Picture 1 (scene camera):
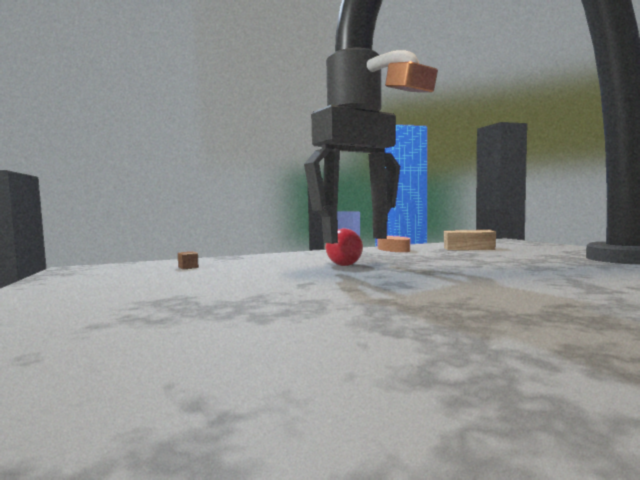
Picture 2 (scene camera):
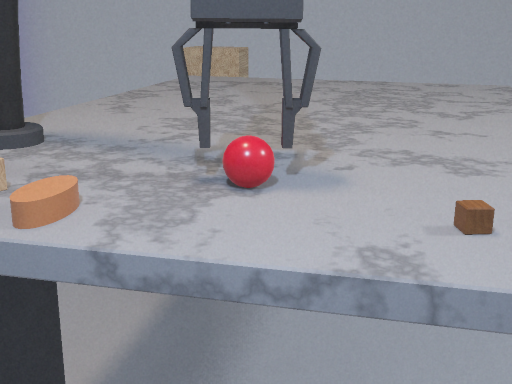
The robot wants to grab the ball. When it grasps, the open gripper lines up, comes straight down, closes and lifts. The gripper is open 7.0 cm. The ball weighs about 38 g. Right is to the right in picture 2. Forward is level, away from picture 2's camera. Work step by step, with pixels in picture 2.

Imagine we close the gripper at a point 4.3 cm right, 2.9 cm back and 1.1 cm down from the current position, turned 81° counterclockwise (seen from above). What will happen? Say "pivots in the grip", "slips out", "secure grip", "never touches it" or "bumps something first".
Open fingertips: (289, 173) and (294, 156)
Their height above the table: 2.4 cm
Way in: clear.
Between the pads: nothing. They close 0.7 cm to the side of it.
Answer: never touches it
